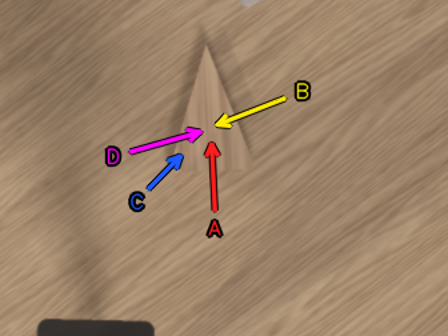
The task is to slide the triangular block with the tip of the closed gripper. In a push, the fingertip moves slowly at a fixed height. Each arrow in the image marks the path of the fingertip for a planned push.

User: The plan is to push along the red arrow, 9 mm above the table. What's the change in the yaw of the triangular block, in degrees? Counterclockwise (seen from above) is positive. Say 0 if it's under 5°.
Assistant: 0
